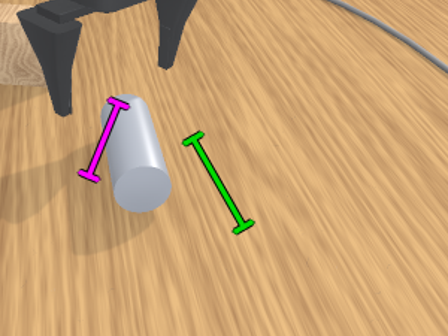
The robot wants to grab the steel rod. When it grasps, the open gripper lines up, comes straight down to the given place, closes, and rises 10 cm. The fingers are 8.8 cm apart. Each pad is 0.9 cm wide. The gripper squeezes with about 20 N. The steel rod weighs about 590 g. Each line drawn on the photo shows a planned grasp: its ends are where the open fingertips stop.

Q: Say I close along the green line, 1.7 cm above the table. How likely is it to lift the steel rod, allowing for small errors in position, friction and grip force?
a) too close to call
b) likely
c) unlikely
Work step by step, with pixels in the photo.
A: Open fingertips: [193, 138] and [243, 226]
Way in: clear.
Between the pads: nothing. They close 2.0 cm to the side of it.
Answer: c
